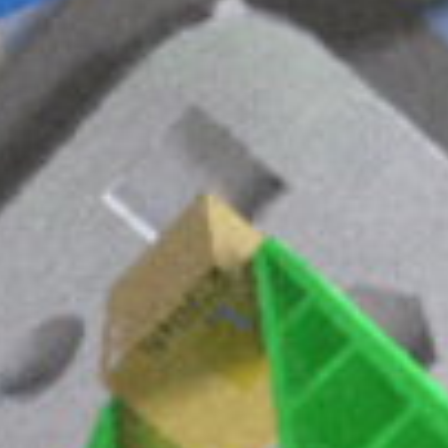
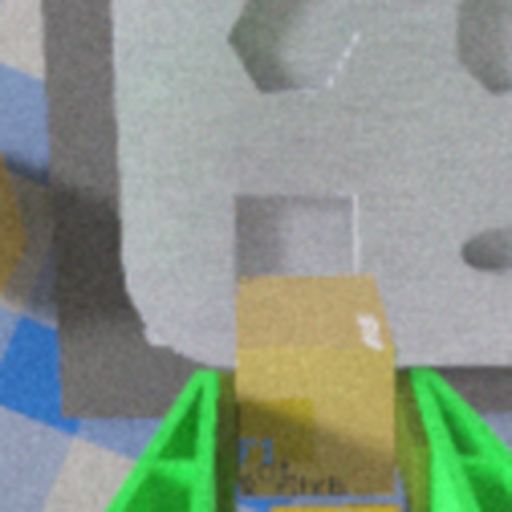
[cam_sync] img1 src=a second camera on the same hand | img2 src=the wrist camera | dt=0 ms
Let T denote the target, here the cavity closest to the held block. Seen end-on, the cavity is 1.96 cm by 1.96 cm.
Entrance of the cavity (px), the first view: (197, 192)
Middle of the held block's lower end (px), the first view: (209, 286)
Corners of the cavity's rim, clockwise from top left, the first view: (193, 104), (288, 188), (201, 278), (107, 196)
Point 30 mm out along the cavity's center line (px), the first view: (205, 259)
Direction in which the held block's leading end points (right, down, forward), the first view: [0.03, -0.17, 0.98]
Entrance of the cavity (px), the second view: (295, 255)
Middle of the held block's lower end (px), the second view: (306, 339)
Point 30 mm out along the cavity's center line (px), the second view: (303, 315)
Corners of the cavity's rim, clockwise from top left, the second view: (235, 199), (354, 197), (355, 310), (238, 312)
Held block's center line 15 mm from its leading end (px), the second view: (311, 382)
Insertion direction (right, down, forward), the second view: [0.02, -0.17, 0.98]
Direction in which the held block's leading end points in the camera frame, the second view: [0.02, -0.18, 0.98]
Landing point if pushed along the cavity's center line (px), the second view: (295, 255)
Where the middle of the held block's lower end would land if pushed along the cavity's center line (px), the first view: (198, 192)

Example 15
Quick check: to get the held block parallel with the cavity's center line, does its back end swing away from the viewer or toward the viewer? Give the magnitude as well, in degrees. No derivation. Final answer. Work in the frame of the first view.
0°

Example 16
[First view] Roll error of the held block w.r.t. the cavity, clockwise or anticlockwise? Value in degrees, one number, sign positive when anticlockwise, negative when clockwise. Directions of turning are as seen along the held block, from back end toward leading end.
0

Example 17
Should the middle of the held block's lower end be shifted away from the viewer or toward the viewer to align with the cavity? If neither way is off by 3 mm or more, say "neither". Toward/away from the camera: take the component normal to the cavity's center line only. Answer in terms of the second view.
neither
